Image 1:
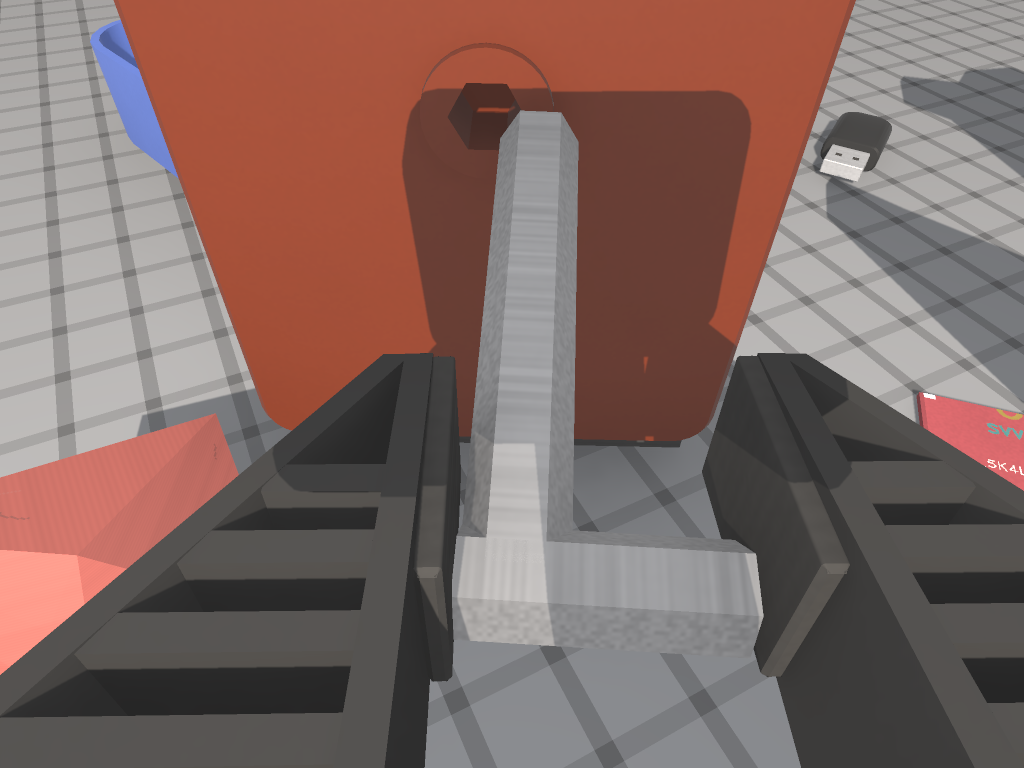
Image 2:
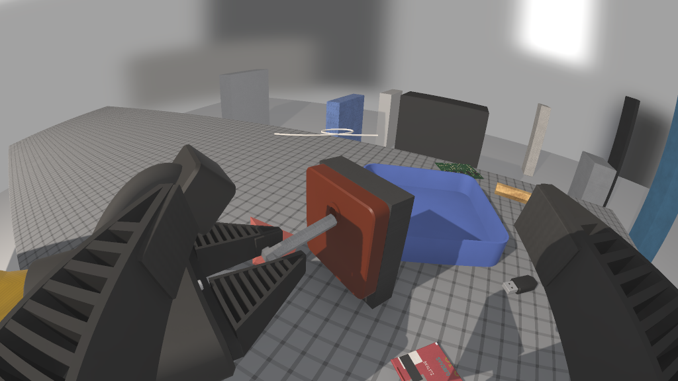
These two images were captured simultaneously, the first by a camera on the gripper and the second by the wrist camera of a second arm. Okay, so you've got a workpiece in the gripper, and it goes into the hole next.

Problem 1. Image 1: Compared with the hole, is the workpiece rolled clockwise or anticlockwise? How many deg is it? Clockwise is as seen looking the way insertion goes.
0°
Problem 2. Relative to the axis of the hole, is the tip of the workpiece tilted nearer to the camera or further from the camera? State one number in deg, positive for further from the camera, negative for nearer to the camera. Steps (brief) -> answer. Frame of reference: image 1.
If it were straight, the workpiece would be seen about 26° from end-on
It's seen about 40° from end-on
Its back end leans 40 - 26 = 14° further from the camera, so its tip points nearer to the camera
Final answer: -14
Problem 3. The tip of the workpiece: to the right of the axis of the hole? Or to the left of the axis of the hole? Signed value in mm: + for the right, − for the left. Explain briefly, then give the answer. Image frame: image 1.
Tip at x=539, y=136, hole at x=486, y=117
Gap along the axis ≈ 3.2 mm
Pushed straight in, it lands at x=539, y=123
Its miss has a component of 52.6 px to the right
Scale that way ≈ 8.7 px/mm
Offset = 52.6 / 8.7 = 6.0 mm
Final answer: 6.0
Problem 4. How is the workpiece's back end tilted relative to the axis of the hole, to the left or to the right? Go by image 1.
Left
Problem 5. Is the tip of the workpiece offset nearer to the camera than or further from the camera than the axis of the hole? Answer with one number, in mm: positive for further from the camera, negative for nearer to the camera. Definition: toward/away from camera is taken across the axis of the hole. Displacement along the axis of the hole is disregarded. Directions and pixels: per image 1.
0.5
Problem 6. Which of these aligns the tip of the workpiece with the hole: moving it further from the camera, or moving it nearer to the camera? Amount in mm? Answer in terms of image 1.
0.5 mm nearer
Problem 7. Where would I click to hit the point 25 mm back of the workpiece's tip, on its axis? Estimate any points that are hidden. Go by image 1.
x=529, y=319
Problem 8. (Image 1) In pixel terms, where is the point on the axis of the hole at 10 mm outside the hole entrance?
x=482, y=160
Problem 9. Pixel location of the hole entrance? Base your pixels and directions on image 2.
x=332, y=212
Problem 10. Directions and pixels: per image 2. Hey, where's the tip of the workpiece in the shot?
x=334, y=219
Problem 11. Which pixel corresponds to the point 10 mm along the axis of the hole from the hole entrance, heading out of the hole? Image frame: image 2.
x=320, y=217
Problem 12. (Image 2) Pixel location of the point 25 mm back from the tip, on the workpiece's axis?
x=302, y=237
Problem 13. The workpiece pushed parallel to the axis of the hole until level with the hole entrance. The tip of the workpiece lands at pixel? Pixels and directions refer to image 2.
x=337, y=217
